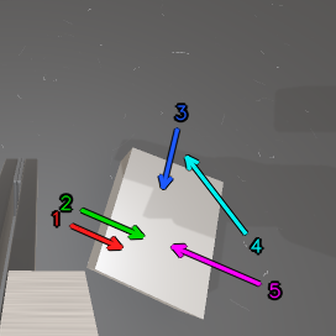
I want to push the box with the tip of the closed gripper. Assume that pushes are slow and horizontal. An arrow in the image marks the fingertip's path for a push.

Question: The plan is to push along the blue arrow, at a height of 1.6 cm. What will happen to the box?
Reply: It slides along with almost no turn.
